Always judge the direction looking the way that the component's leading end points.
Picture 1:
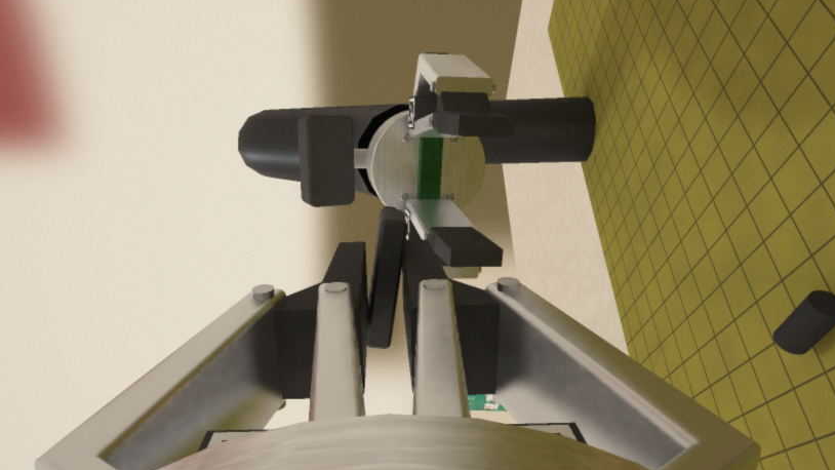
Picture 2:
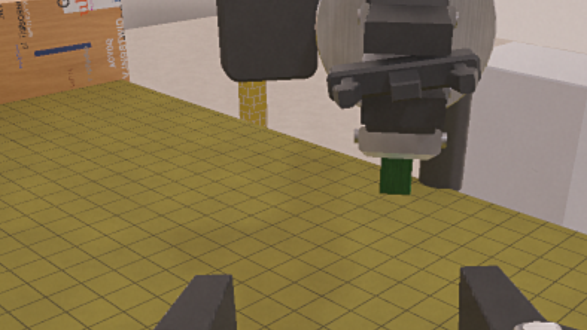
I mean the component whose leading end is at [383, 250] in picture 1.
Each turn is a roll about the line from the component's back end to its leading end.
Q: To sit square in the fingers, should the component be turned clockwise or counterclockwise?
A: Counterclockwise

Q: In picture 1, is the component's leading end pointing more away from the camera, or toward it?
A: Away
